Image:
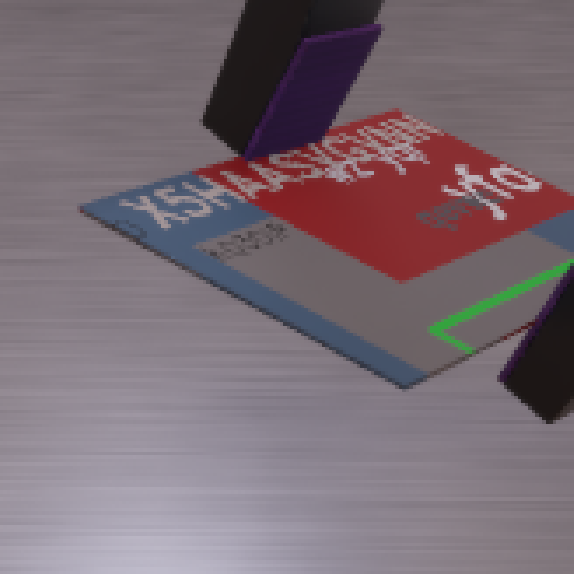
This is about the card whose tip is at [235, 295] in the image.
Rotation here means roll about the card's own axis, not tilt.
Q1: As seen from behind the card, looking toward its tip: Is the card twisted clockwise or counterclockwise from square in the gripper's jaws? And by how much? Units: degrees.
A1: clockwise, 13°
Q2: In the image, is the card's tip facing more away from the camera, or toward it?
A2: toward
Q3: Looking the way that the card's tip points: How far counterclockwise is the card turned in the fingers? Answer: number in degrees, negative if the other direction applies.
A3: -13
